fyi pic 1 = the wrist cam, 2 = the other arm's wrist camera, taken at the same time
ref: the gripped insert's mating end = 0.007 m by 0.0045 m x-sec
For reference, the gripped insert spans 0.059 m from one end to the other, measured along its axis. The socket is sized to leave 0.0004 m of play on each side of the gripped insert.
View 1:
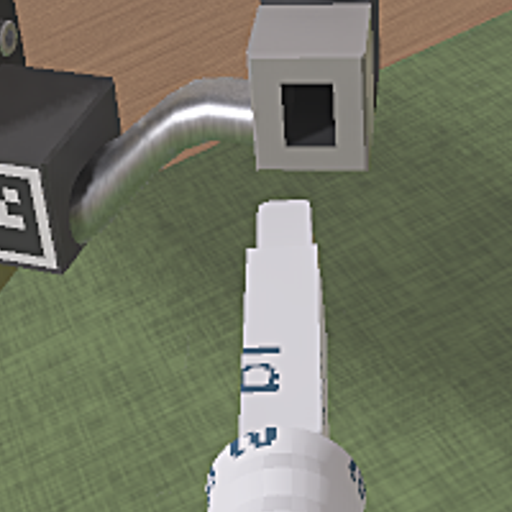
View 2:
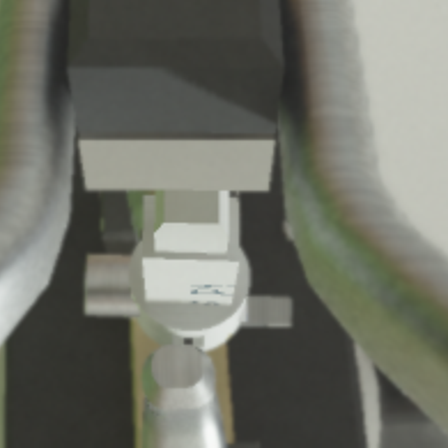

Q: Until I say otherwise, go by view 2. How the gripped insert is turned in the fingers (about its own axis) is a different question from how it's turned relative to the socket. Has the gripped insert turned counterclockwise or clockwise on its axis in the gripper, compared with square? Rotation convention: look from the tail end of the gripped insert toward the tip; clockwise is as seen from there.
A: Counterclockwise
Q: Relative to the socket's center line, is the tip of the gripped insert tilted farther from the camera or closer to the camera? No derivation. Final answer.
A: Closer
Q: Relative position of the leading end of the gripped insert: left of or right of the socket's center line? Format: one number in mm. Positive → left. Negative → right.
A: -1
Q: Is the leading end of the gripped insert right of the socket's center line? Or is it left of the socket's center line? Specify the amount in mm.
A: 1 mm right
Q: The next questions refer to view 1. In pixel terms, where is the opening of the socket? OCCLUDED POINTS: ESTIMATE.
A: (308,115)
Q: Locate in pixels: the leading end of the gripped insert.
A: (287,223)
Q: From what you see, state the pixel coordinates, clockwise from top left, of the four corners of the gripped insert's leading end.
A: (266,201), (303,199), (308,244), (271,247)
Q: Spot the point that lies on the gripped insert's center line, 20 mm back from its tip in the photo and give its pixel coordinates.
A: (286,376)
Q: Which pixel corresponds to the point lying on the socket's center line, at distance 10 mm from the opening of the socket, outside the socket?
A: (299,171)
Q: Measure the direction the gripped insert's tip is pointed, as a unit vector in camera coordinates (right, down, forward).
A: [0.04, -0.58, 0.82]
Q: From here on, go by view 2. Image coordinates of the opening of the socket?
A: (176,117)
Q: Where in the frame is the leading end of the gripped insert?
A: (191,204)
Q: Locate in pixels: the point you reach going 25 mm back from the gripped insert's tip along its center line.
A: (189,260)
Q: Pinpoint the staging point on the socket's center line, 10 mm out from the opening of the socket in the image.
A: (176,163)
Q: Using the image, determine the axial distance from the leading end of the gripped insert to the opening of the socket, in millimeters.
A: 20
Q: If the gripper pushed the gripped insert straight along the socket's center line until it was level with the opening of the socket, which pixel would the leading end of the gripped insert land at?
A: (192,116)
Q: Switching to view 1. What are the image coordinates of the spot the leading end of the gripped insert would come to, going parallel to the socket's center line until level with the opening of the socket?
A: (308,104)
